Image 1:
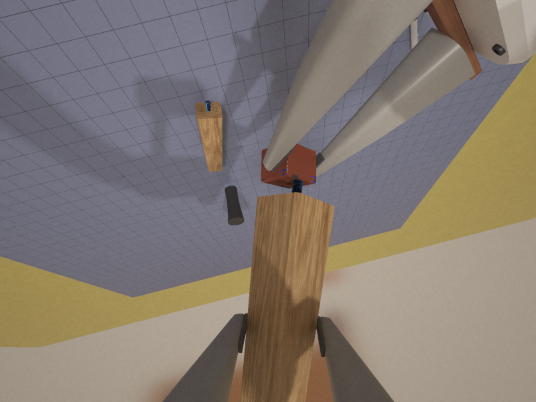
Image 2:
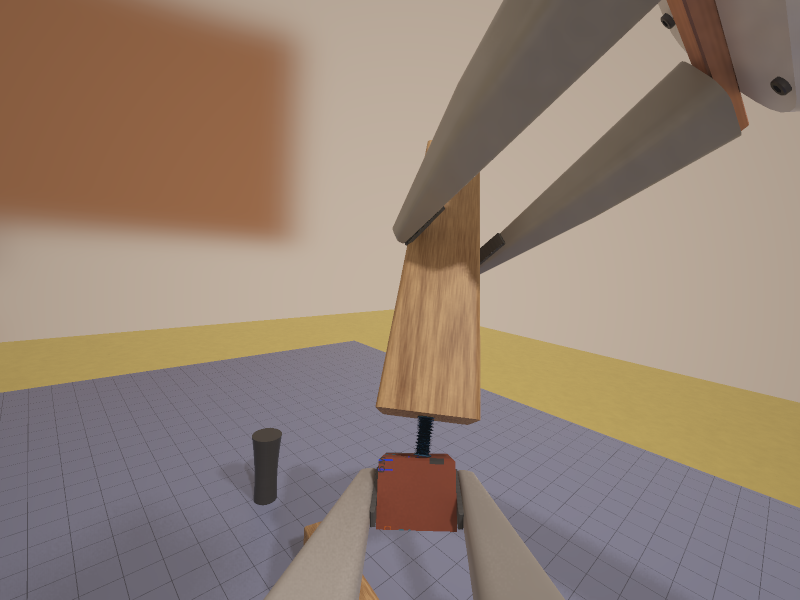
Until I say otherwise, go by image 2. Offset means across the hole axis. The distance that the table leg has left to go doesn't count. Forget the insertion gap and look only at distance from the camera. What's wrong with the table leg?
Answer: Too close to the camera.

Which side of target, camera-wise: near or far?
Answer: Near.

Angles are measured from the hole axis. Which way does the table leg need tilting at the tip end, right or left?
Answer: Right

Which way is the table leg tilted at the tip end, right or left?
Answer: Left

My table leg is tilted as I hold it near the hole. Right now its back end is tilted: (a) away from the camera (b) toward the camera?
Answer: a

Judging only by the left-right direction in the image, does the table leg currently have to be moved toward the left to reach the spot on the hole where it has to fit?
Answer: Yes

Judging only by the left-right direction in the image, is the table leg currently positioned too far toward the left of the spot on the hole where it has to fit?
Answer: No

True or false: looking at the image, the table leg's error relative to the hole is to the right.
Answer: True
